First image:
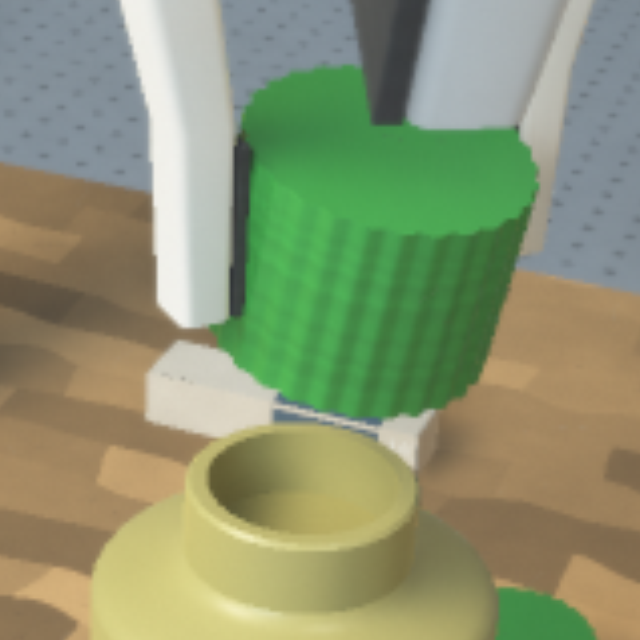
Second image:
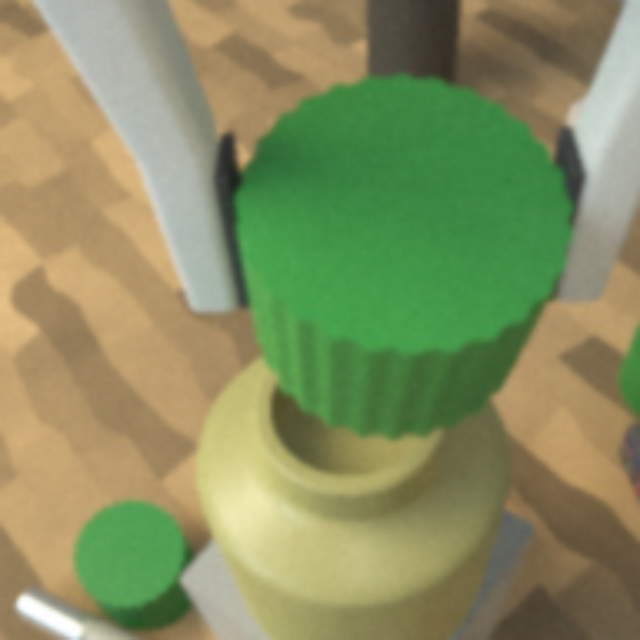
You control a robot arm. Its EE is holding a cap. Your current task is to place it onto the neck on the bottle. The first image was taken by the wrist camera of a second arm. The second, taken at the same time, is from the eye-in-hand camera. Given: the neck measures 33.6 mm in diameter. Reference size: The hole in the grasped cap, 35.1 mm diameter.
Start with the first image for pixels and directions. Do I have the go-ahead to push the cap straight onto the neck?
Not yet. Swing the cap's top 8.4 deg left and 8.3 deg to the far side, pivoting on its bottom. Shift the cap 4 mm left and 5 mm to the near side. Then guide it straight on.
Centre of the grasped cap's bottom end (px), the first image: (346, 324)
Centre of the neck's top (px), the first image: (303, 480)
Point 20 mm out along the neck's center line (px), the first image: (311, 356)
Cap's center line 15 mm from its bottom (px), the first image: (368, 237)
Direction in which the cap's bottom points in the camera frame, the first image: [-0.12, 0.80, 0.59]
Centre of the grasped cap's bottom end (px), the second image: (390, 311)
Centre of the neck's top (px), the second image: (350, 404)
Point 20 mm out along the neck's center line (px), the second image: (346, 333)
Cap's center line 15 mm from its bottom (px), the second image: (397, 261)
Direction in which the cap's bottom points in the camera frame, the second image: [-0.06, 0.40, 0.91]
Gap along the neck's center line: 22 mm
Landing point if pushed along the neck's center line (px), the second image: (389, 393)
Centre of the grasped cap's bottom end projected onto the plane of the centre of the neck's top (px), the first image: (336, 463)
